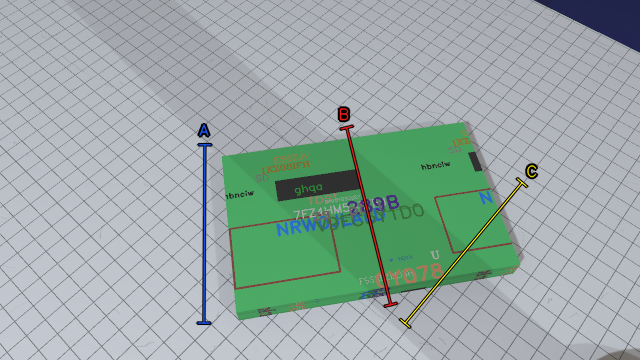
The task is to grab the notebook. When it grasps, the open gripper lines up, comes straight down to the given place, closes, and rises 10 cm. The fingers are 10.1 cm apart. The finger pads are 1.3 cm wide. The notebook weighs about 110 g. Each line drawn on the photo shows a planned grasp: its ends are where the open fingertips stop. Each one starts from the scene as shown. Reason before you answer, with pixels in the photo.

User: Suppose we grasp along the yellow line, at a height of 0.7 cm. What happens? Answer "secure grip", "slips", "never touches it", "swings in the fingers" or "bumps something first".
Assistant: Open fingertips: (405, 323) and (522, 182)
Way in: clear.
The fingers overlap it by 0.5 cm from their tips.
They meet a corner or a slope.
That's too steep for friction to hold.
Answer: slips

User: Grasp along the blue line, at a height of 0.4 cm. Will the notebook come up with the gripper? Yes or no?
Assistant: Open fingertips: (204, 144) and (203, 323)
Way in: clear.
Between the pads: nothing. They close 0.4 cm to the side of it.
Answer: No
